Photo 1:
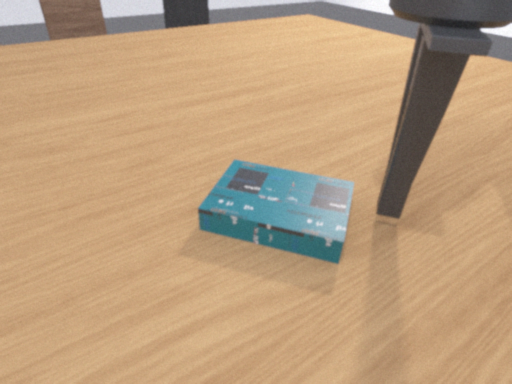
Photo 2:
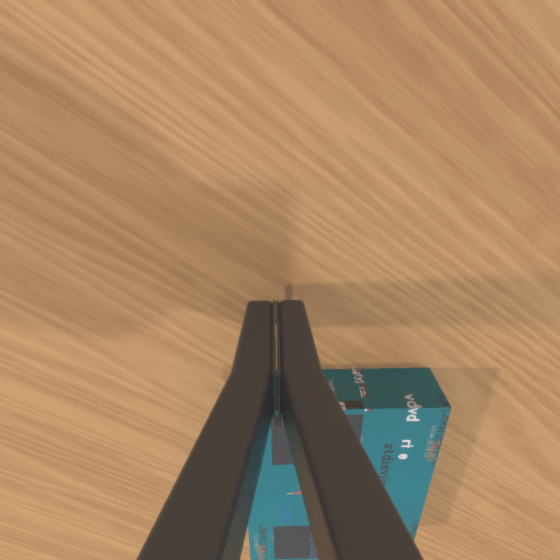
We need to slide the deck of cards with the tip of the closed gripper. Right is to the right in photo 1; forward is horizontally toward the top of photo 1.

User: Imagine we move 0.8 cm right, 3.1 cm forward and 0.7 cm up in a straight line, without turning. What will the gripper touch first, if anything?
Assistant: Nothing
